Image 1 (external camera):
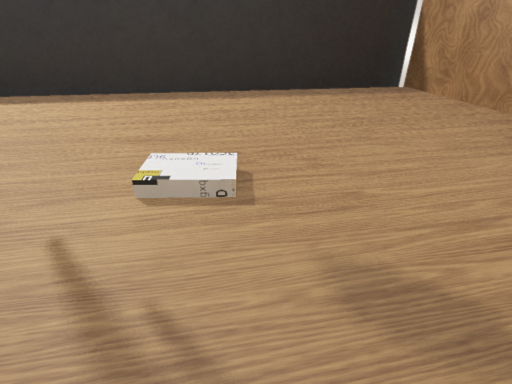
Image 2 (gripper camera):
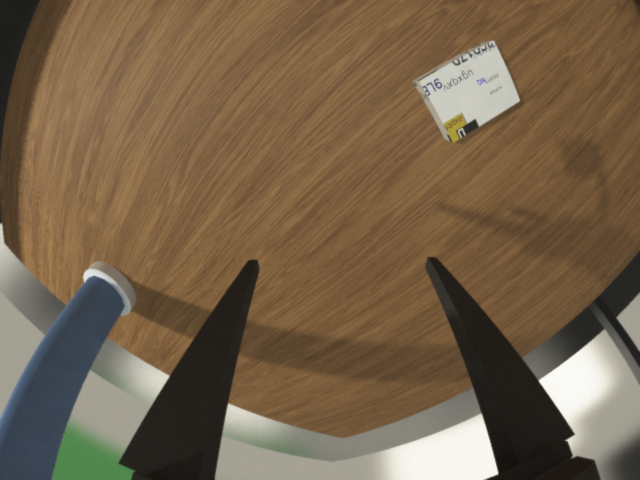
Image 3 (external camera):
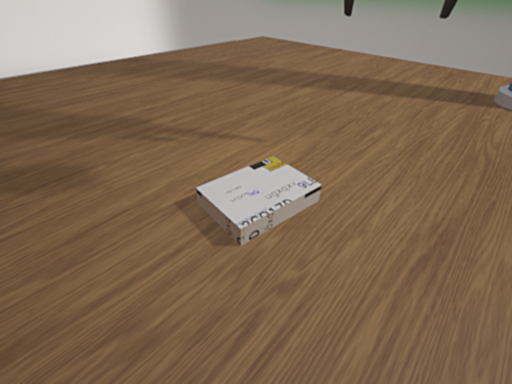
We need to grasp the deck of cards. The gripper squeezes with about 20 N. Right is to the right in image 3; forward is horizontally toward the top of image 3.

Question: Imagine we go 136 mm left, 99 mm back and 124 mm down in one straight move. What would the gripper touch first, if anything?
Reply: The deck of cards
